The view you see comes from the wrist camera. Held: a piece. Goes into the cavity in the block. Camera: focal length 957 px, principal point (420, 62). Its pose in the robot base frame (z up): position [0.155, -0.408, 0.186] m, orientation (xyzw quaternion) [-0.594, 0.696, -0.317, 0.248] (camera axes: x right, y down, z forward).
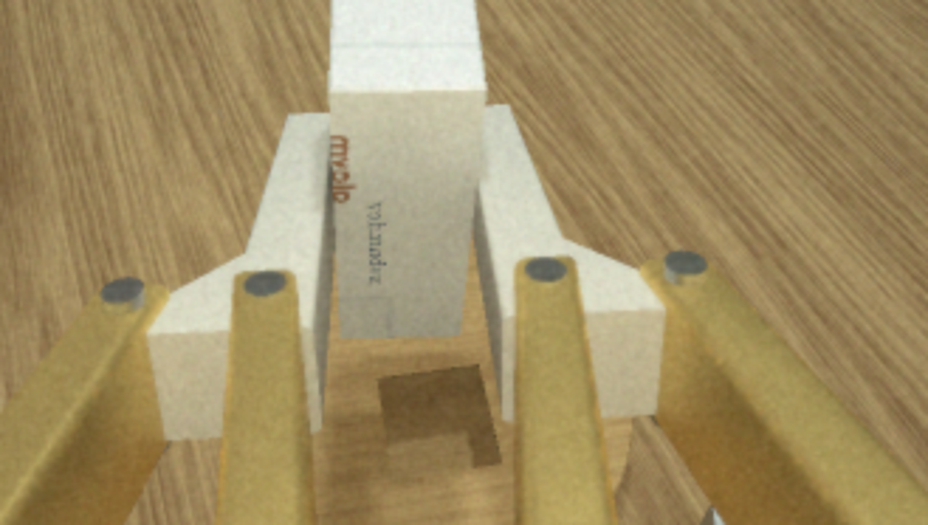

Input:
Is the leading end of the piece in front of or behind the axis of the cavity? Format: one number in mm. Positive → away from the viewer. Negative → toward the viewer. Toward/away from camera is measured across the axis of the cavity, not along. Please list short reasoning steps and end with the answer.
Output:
Lower end at (398, 288), cavity at (437, 417)
Gap along the axis ≈ 32.3 mm
Pushed straight in, it lands at (395, 386)
Its miss has a component of 28.4 px away from the viewer
Scale that way ≈ 4.99 px/mm
Offset = 28.4 / 4.99 = 5.7 mm
So: 5.7
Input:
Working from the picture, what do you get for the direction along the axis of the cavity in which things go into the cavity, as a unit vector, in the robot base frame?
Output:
[0.00, 0.00, -1.00]
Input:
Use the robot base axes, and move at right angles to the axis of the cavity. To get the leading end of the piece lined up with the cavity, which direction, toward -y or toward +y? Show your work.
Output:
Move to the right ≈ 8.3 mm, along [-0.22, -0.98, 0.00]
Move away from the viewer ≈ -5.7 mm, along [0.98, -0.22, 0.00]
y: 8.3 × -0.98 + -5.7 × -0.22 = -6.9 mm
So: -y
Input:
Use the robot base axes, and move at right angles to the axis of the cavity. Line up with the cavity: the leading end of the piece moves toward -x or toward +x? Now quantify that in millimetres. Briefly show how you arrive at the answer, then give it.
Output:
Move to the right ≈ 8.3 mm, along [-0.22, -0.98, 0.00]
Move away from the viewer ≈ -5.7 mm, along [0.98, -0.22, 0.00]
x: 8.3 × -0.22 + -5.7 × 0.98 = -7.4 mm
So: -x, 7.4 mm
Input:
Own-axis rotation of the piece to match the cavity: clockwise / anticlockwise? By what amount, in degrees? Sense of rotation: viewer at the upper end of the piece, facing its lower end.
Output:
anticlockwise, 7 deg
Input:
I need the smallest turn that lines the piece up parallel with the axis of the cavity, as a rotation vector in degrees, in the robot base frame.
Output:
[0, 0, 0]
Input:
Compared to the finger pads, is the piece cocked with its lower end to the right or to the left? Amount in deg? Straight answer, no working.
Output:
left, 3 deg
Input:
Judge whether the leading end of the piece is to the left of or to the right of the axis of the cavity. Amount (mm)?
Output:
left, 8.3 mm
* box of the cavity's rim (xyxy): [376, 361, 503, 479]
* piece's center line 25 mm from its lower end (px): (401, 191)
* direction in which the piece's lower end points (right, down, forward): [-0.03, 0.74, 0.68]
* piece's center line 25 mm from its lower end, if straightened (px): (401, 191)
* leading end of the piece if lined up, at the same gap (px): (446, 321)
